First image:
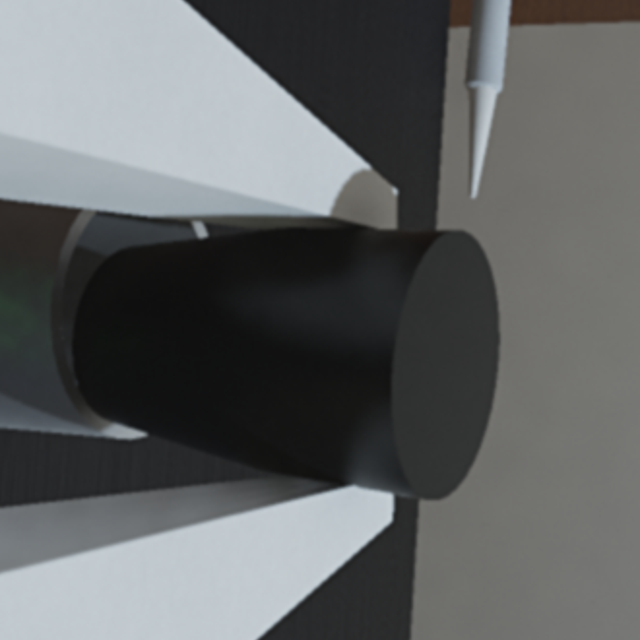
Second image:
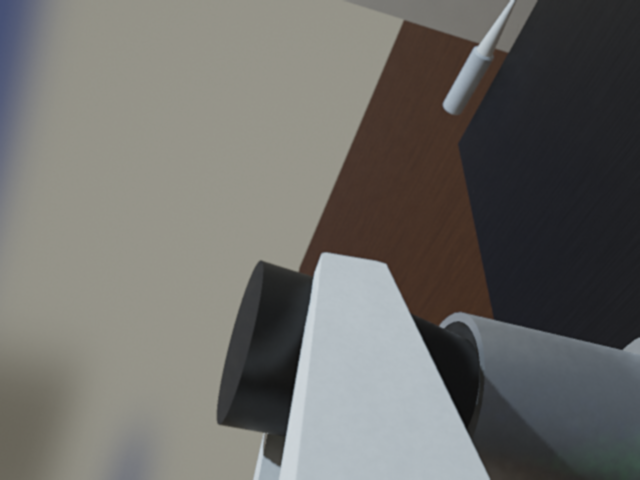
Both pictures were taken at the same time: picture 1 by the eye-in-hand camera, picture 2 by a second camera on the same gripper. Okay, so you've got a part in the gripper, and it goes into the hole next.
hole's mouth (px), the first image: (141, 306)
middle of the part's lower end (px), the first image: (131, 334)
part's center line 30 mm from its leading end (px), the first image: (419, 361)
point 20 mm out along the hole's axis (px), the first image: (324, 315)
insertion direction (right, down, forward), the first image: [-0.94, -0.02, 0.33]
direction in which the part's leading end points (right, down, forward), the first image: [-0.95, -0.06, 0.32]
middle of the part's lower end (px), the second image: (451, 392)
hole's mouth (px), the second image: (445, 393)
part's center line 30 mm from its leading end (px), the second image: (259, 345)
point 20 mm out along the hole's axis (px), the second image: (322, 367)
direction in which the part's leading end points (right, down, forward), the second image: [0.95, 0.26, 0.19]
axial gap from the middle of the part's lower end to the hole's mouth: 0.4 mm
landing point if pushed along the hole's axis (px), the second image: (454, 393)
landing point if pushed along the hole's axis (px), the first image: (127, 334)

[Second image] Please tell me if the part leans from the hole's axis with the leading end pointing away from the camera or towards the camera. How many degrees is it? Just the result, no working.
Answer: away, 1°

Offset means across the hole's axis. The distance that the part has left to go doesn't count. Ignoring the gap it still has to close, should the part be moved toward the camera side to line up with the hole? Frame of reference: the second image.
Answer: No

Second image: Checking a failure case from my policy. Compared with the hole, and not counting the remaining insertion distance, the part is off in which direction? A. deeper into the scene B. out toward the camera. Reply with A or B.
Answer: B

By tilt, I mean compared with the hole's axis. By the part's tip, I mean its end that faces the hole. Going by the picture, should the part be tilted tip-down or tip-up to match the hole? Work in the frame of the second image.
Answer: tip-up
